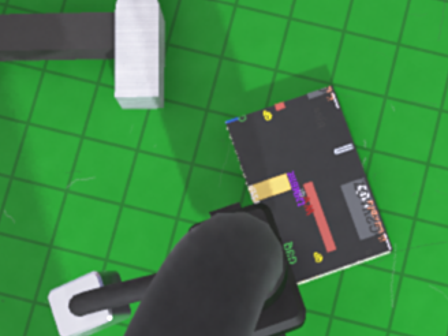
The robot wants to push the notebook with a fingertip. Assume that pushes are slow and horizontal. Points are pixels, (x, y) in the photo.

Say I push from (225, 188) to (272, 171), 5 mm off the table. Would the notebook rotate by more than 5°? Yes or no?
Yes
